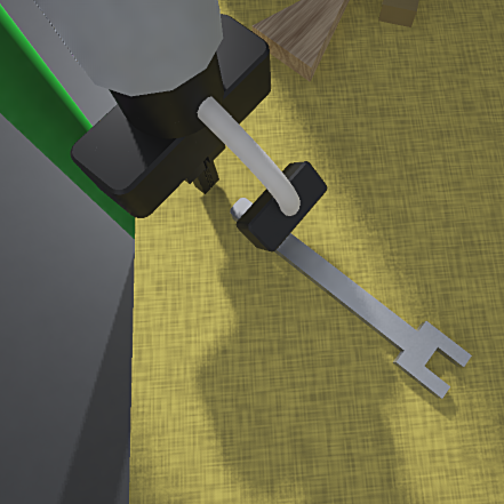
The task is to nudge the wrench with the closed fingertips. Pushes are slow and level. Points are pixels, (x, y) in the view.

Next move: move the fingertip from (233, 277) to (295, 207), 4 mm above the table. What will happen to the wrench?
It slides, and turns clockwise by about 20° (seen from above).
